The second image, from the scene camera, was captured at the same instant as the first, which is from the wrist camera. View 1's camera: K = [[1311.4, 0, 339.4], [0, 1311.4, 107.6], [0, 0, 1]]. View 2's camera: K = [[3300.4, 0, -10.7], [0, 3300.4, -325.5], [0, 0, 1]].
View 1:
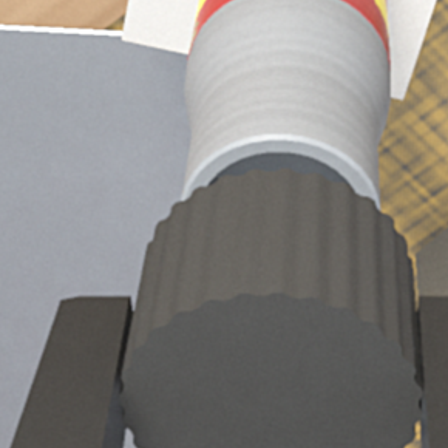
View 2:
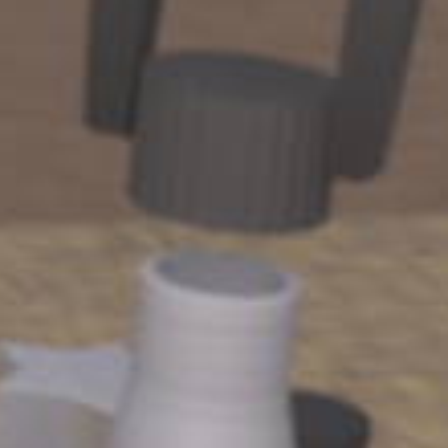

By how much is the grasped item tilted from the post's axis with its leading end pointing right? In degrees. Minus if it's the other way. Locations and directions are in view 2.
0
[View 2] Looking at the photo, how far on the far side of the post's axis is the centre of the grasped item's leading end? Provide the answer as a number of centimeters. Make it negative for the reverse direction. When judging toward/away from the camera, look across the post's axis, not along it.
0.0
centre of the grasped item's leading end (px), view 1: (278, 277)
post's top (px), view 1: (280, 219)
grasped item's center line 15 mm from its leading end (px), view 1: (272, 378)
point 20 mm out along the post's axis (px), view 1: (272, 341)
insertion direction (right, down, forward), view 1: [0.00, -0.55, 0.84]
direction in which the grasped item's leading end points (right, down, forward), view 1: [0.00, -0.55, 0.84]
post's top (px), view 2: (221, 275)
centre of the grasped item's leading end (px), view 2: (227, 204)
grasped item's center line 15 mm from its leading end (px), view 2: (239, 102)
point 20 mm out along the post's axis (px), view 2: (237, 139)
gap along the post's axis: 1.0 cm
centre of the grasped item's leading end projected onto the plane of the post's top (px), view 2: (219, 275)
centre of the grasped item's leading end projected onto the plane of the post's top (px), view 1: (282, 217)
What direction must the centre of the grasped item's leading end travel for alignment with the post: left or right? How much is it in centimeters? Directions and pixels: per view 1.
0.0 cm
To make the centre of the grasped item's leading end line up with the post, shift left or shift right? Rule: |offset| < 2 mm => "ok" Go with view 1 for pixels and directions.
ok
